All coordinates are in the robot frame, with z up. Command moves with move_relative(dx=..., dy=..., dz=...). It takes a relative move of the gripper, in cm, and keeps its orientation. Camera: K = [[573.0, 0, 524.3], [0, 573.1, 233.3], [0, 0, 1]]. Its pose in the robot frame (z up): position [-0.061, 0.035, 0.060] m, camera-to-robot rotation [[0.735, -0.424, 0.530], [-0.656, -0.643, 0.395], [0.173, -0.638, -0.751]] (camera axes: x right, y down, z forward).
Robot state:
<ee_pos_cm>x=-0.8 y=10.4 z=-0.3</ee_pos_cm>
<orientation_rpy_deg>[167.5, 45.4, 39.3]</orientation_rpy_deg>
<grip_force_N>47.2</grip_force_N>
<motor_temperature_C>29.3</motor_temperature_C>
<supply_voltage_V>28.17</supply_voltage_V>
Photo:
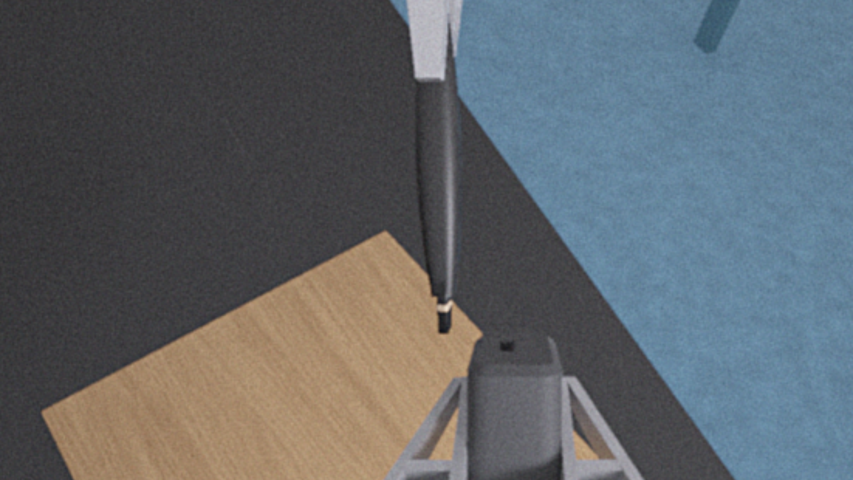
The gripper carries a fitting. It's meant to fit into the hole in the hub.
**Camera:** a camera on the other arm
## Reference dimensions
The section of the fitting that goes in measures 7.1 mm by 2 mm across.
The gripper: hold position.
move_relative(dx=0.0, dy=0.0, dz=0.0)
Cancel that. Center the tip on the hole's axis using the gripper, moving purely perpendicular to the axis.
move_relative(dx=0.3, dy=-1.2, dz=0.9)
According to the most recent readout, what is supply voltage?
28.17 V
